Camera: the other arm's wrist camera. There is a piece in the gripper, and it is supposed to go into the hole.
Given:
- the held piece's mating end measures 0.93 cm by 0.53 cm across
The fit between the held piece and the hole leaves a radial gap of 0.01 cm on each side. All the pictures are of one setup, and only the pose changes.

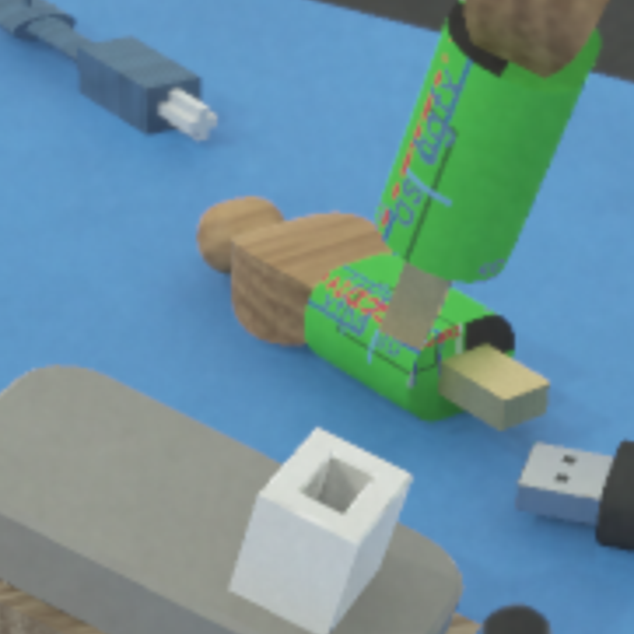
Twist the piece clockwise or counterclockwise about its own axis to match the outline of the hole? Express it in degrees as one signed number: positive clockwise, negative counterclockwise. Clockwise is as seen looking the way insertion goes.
7.3
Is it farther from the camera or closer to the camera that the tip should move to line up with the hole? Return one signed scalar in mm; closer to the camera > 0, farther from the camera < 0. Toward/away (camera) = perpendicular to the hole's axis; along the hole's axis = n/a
9.8
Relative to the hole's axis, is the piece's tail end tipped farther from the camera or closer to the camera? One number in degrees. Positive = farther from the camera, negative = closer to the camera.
-4.0
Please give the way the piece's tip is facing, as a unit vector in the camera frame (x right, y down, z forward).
[-0.35, 0.63, 0.70]

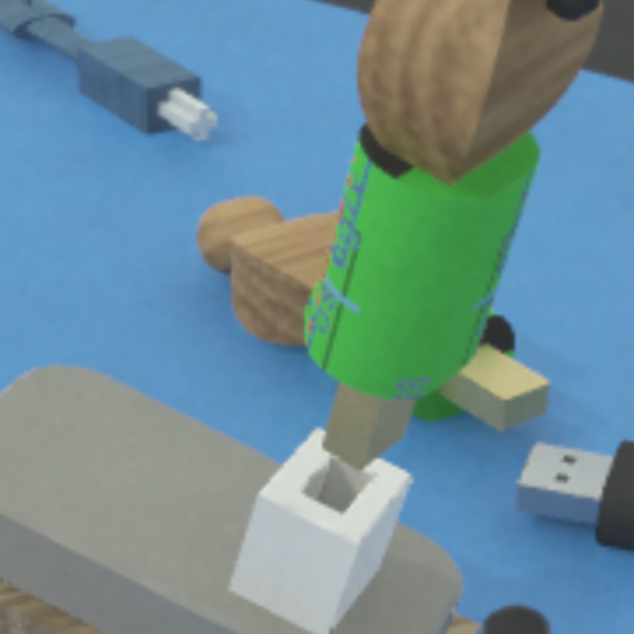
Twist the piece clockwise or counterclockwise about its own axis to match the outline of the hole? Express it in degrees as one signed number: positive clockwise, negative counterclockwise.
-8.9
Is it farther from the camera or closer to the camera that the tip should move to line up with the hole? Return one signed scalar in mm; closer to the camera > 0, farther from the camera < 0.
-6.7
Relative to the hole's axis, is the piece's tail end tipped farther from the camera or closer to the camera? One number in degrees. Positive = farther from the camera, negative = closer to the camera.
-2.2
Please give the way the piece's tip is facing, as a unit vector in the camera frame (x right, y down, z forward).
[-0.28, 0.67, 0.68]

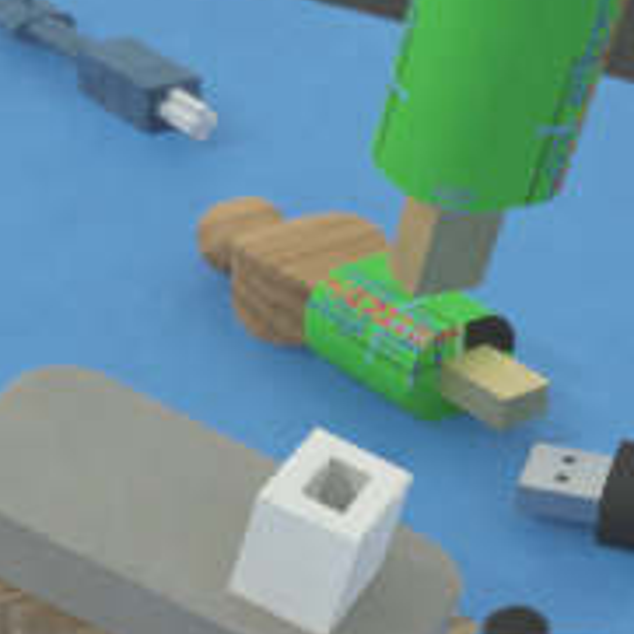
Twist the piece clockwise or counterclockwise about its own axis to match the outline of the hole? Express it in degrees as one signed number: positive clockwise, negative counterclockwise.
-32.7
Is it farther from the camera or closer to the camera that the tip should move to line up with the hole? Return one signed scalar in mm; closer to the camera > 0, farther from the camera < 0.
-1.0
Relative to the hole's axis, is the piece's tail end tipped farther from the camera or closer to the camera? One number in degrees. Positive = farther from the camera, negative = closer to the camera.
-1.7
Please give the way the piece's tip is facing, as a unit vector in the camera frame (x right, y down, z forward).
[-0.29, 0.68, 0.68]

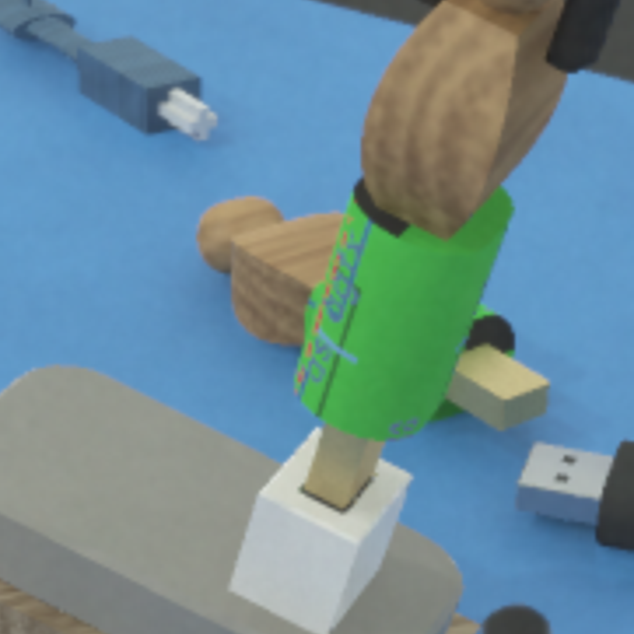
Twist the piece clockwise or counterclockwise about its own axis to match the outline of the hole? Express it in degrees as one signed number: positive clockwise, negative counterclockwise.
0.0
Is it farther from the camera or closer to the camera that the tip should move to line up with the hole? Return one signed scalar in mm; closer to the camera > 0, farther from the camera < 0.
0.0
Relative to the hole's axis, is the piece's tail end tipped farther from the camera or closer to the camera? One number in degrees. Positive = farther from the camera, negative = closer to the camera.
0.0
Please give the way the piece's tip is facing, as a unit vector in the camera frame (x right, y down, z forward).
[-0.32, 0.69, 0.65]

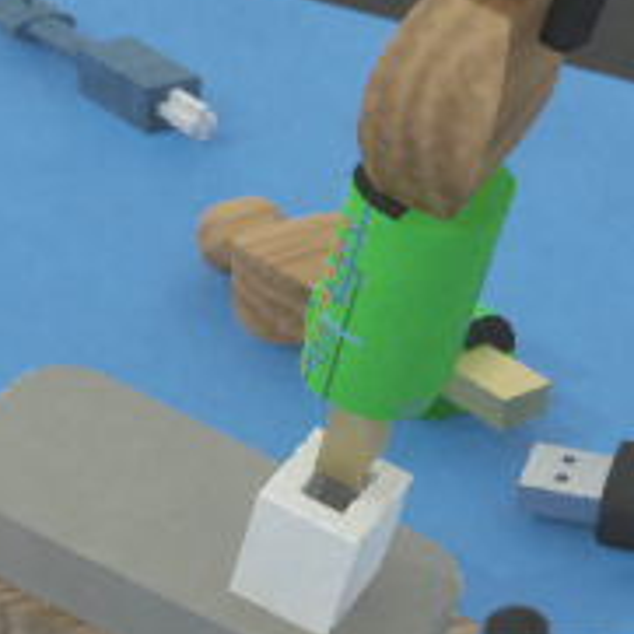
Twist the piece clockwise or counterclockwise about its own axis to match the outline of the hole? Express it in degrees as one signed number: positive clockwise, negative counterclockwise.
0.0
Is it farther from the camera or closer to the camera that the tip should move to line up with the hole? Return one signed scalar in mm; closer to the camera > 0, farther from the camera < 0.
2.8
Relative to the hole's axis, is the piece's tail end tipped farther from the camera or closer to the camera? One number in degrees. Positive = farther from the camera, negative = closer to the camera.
-2.1
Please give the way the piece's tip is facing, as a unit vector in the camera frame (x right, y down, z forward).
[-0.29, 0.67, 0.68]

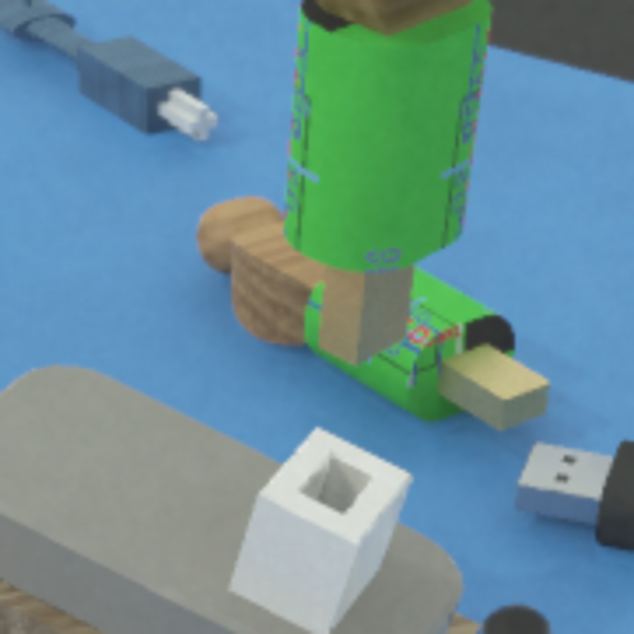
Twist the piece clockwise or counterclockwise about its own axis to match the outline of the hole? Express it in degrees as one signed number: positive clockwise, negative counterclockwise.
-15.5
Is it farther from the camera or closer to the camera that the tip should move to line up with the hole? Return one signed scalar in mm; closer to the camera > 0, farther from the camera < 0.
1.2
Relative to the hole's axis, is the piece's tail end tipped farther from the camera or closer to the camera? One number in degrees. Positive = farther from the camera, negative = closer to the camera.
2.0
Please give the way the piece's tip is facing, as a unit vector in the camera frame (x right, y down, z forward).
[-0.14, 0.76, 0.64]

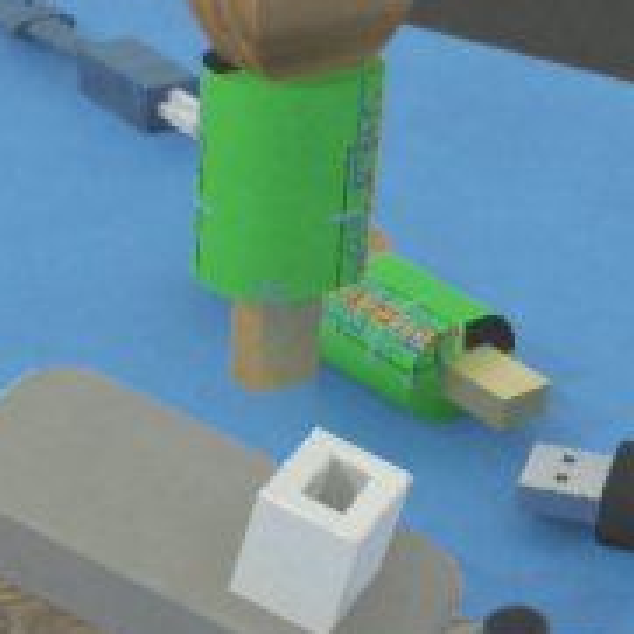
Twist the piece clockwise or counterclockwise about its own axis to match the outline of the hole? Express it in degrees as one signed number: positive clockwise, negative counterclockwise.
-27.5
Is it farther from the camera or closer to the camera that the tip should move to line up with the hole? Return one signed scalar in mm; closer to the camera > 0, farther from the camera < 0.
13.7
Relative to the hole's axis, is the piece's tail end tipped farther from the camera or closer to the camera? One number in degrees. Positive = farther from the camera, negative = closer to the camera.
7.0
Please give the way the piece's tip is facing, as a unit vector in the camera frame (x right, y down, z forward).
[-0.13, 0.81, 0.57]

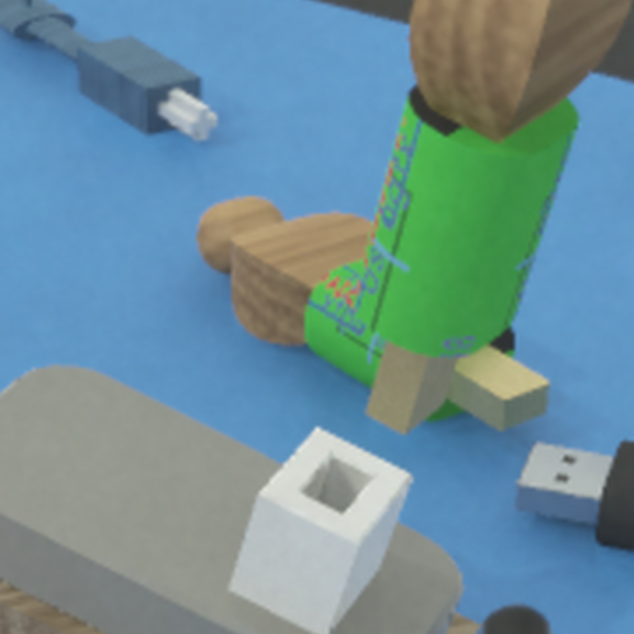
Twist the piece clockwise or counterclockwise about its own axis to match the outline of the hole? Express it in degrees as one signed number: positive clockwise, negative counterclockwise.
-7.7
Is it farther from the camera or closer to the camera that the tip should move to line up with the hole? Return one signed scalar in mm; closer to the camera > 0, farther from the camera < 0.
2.4
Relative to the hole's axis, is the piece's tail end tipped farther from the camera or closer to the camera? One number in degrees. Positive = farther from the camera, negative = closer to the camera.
0.7
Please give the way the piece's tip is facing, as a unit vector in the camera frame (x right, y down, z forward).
[-0.28, 0.71, 0.65]
